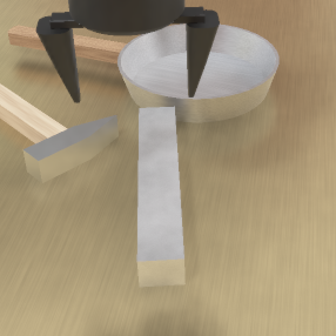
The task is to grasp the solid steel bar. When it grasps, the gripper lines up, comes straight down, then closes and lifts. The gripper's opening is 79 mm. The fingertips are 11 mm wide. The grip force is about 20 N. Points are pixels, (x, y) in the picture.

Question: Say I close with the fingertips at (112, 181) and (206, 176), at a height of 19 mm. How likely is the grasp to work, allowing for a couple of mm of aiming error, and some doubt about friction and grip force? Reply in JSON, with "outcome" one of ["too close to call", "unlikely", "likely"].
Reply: {"outcome": "likely"}
